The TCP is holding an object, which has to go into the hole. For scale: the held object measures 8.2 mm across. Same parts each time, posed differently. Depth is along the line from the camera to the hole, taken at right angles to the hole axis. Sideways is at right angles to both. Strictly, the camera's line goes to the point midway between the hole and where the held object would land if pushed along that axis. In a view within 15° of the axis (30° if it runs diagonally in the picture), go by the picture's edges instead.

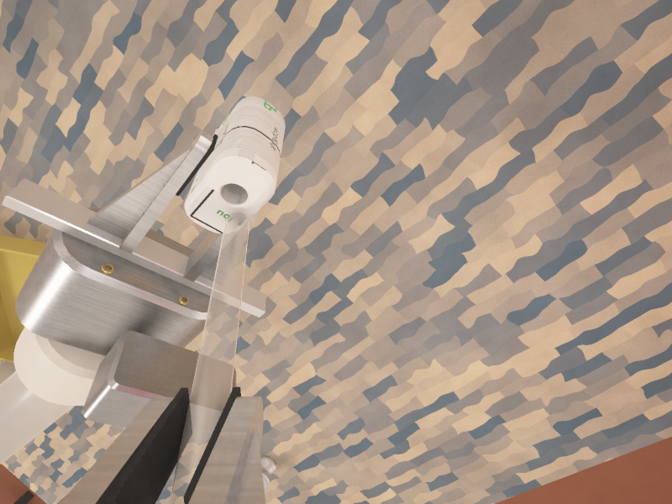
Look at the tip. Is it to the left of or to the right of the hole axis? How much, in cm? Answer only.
0.34 cm right
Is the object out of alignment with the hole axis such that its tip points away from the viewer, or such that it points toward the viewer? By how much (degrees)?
11 degrees away
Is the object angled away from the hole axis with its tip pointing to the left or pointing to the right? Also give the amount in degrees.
3 degrees left
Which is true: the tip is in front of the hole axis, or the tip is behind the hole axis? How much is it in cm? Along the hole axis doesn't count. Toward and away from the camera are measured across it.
1.01 cm behind
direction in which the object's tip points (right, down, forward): [-0.12, -0.62, 0.78]

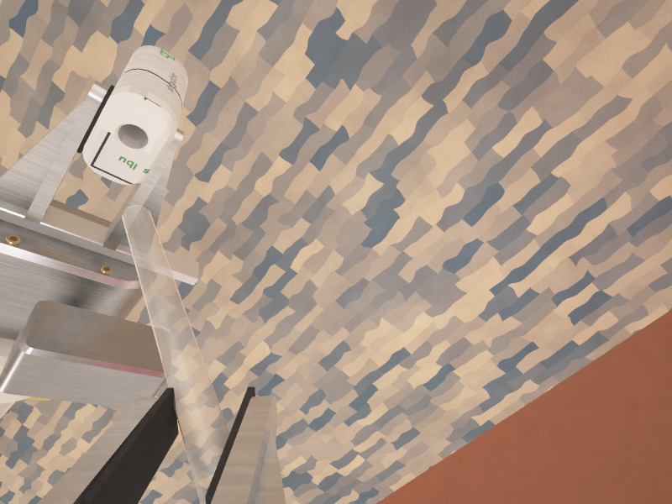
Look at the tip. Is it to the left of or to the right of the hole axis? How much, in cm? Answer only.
0.79 cm right
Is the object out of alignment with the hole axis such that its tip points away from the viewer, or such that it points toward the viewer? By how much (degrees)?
12 degrees away
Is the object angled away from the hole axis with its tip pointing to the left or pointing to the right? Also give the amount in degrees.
17 degrees left
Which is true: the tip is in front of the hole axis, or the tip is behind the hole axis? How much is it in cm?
1.21 cm behind
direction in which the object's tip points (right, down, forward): [-0.50, -0.63, 0.59]

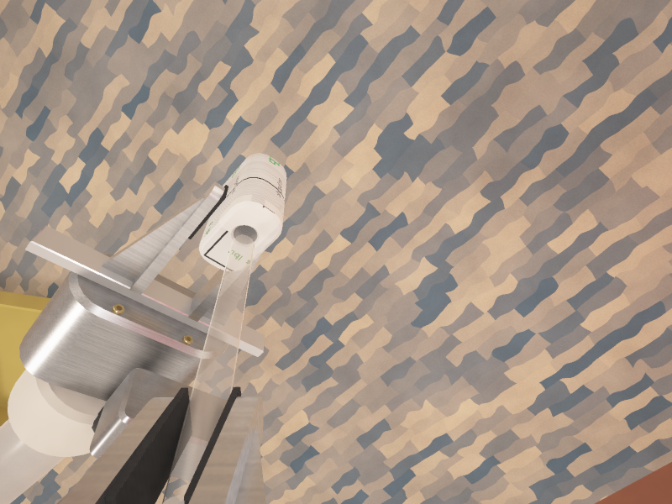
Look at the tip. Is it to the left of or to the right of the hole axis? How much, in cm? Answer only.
0.00 cm
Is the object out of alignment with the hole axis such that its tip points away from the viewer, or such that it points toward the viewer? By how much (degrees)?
9 degrees away
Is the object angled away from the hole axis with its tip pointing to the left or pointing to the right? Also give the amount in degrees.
0 degrees
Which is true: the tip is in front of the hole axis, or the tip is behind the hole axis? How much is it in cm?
0.01 cm behind
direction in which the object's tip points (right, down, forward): [-0.11, -0.51, 0.86]

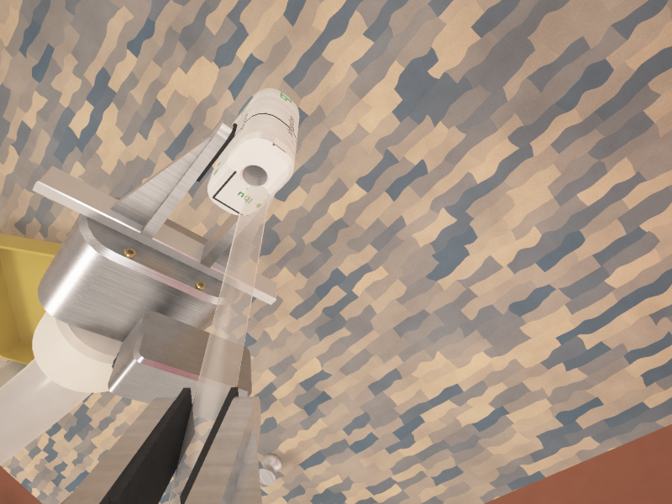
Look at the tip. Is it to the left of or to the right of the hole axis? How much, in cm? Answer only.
0.21 cm right
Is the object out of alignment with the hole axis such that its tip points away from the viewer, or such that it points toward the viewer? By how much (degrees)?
2 degrees toward
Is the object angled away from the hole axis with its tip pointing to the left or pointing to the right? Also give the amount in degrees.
0 degrees
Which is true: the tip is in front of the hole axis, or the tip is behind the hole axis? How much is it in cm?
0.18 cm in front
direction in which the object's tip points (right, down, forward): [-0.01, -0.74, 0.67]

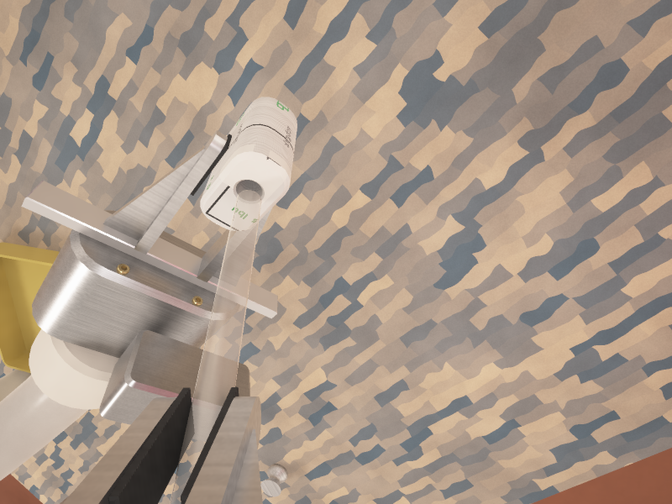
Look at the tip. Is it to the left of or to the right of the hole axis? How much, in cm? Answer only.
0.07 cm right
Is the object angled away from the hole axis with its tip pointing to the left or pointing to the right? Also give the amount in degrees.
2 degrees left
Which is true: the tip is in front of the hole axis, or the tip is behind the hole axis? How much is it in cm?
0.12 cm behind
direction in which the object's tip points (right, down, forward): [-0.05, -0.72, 0.69]
